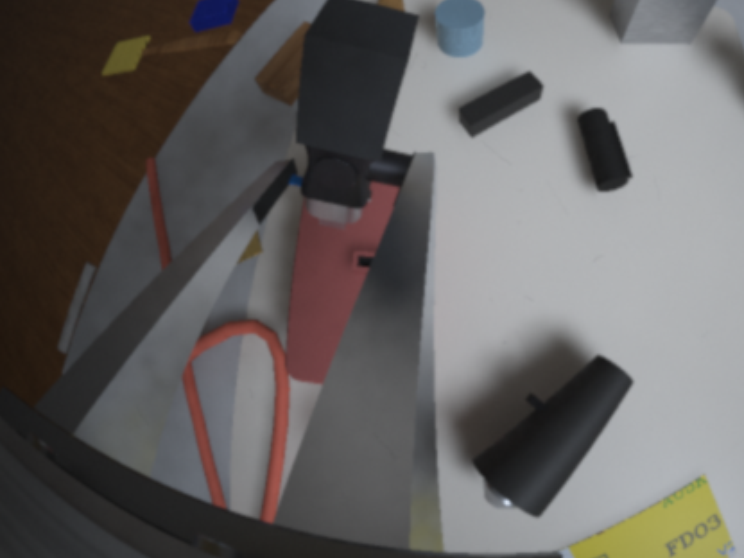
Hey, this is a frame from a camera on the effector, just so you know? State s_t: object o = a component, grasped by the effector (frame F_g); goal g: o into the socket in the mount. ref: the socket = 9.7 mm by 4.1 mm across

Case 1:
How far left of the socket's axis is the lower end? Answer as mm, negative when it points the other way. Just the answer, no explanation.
7.5
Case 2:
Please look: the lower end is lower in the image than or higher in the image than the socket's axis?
Higher
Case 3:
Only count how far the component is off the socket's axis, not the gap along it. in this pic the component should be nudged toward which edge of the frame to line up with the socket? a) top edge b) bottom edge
b
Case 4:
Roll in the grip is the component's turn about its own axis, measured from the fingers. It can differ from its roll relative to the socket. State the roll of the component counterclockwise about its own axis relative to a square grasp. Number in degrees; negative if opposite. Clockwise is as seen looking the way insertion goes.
2.7
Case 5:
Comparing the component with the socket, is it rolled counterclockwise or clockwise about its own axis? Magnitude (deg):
Clockwise, 0.7°
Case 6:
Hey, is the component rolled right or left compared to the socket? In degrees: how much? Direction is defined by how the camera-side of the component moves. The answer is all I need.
Left, 0.7°
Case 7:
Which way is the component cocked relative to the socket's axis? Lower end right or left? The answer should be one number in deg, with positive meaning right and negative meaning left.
-18.0
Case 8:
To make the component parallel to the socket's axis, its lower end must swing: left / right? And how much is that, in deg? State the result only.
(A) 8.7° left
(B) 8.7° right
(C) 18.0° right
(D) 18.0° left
C
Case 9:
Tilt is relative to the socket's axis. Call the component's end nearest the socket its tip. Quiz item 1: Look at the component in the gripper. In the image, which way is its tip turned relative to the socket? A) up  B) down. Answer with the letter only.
B
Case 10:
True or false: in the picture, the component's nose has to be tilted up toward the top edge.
True
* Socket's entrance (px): x=370, y=261
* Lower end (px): x=332, y=223
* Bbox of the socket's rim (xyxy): [356, 255, 383, 268]
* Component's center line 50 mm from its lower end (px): x=349, y=104
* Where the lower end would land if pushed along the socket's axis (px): x=352, y=244
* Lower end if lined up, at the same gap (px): x=352, y=243
